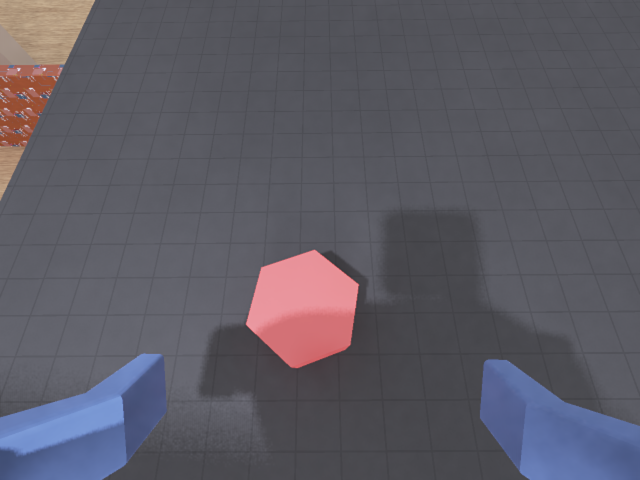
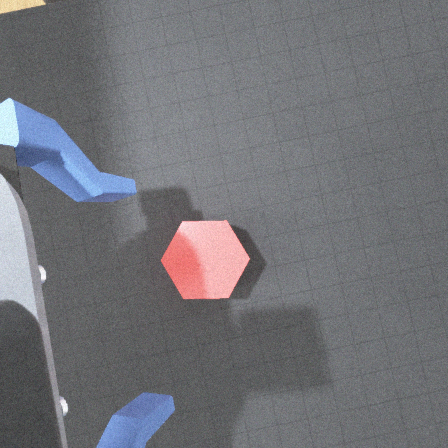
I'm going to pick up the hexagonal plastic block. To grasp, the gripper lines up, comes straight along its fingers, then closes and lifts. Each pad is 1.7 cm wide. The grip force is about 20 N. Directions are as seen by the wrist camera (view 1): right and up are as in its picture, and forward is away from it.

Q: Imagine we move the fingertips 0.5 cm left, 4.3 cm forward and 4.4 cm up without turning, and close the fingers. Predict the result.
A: The fingers miss it, and close on air.

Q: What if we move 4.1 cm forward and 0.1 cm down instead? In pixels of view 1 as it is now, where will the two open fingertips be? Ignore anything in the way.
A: (217, 337) and (426, 341)
